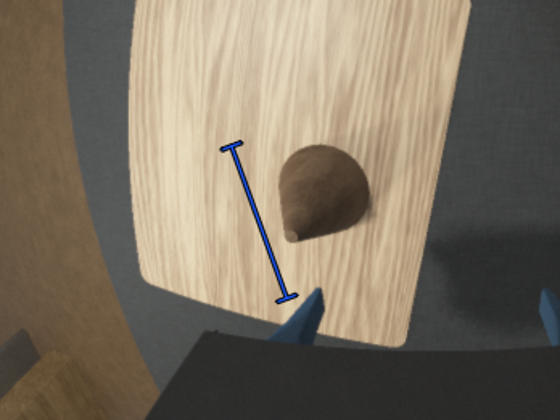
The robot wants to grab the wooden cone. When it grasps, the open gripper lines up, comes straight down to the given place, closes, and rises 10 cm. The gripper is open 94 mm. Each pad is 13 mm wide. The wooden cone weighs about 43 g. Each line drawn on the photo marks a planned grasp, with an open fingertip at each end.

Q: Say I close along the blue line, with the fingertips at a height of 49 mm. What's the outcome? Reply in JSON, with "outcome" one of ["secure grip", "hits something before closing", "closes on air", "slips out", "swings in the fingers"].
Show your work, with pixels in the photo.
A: Open fingertips: (231, 146) and (286, 298)
Way in: clear.
Between the pads: nothing. They close 9 mm to the side of it.
Answer: {"outcome": "closes on air"}
